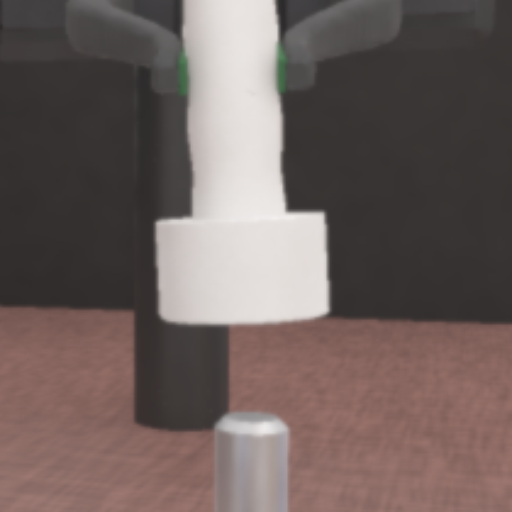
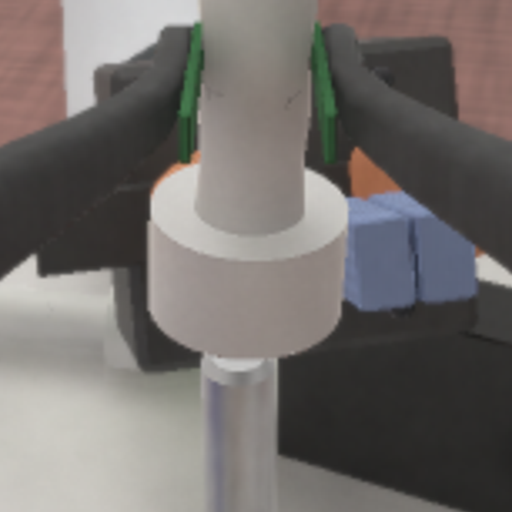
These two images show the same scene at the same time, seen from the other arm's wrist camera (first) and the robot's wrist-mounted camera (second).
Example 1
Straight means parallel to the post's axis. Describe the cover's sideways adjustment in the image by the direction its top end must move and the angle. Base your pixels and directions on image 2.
Left, 3°
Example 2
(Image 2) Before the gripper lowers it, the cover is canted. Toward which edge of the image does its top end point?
Right
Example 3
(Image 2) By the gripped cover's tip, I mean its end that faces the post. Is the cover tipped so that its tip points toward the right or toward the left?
Its tip points toward the left.
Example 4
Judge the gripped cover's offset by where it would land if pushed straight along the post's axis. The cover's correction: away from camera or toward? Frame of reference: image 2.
Away from the camera.
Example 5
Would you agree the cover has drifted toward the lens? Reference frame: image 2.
Yes
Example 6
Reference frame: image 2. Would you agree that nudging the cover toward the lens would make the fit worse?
Yes
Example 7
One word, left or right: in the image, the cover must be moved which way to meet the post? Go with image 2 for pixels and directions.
left
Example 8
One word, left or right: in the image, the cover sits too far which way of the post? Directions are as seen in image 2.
right
